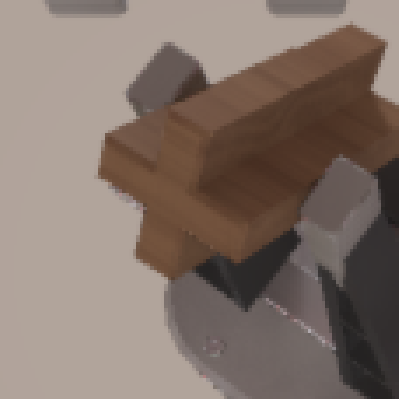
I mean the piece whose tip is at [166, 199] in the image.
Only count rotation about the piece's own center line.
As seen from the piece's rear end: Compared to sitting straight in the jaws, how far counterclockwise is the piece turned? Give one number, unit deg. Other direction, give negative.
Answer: -4
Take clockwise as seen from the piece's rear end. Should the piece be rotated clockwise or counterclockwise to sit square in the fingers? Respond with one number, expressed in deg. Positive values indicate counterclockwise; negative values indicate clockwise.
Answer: +4
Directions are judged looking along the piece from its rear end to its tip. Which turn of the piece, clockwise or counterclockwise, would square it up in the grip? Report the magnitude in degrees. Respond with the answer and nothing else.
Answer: 4° counterclockwise
